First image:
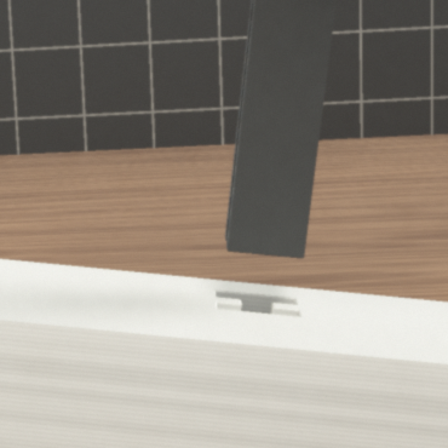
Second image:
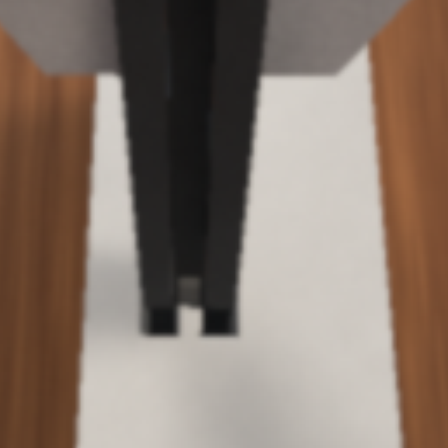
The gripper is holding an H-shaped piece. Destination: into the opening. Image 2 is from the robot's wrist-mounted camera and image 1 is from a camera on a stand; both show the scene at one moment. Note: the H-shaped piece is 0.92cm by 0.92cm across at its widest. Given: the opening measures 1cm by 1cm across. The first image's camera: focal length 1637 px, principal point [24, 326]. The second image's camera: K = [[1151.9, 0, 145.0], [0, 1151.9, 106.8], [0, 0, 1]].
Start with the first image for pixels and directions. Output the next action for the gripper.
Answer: It's lined up and straight, so slide it straight in.
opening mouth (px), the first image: [256, 303]
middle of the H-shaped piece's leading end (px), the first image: [263, 247]
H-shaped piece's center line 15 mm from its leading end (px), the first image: [277, 126]
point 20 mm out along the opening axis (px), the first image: [275, 142]
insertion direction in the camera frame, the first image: [-0.08, 0.96, 0.25]
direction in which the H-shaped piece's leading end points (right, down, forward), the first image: [-0.08, 0.96, 0.25]
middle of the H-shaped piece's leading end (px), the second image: [189, 264]
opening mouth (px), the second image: [189, 290]
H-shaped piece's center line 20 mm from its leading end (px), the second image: [189, 173]
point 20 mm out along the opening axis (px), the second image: [190, 208]
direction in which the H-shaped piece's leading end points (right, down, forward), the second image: [0.03, 0.50, 0.86]
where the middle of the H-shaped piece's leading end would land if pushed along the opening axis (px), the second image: [188, 290]
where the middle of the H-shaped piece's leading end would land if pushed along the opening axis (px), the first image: [256, 302]
